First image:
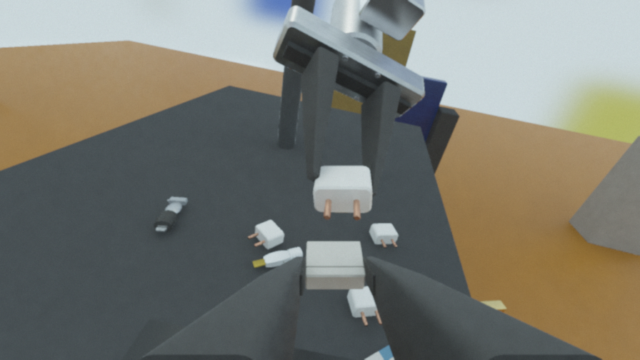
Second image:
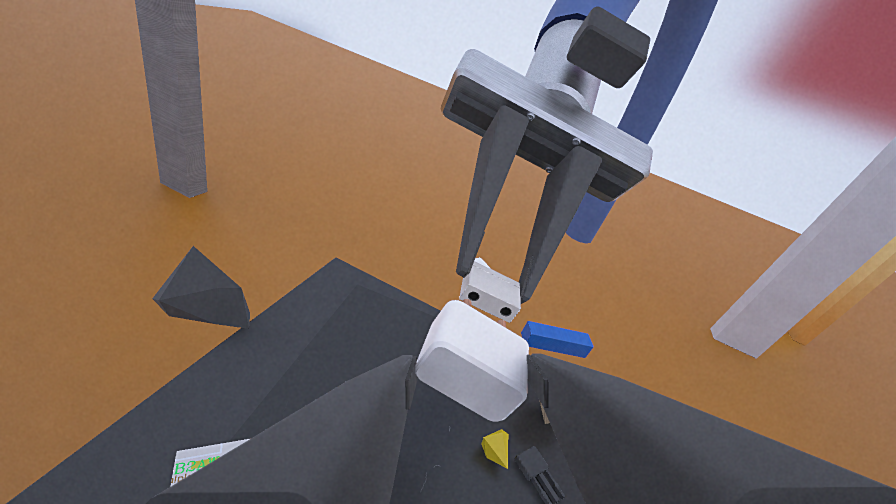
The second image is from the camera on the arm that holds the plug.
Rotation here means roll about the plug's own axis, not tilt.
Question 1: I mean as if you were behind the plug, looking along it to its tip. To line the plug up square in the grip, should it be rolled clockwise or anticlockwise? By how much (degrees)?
Anticlockwise, 30.2 deg
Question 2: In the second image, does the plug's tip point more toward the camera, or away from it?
Away
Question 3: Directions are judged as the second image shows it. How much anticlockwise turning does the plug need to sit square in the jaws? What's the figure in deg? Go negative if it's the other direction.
30.2
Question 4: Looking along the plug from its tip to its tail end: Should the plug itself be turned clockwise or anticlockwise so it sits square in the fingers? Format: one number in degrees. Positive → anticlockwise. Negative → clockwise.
-30.2
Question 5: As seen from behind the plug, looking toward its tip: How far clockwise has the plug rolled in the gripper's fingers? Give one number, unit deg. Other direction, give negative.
30.2
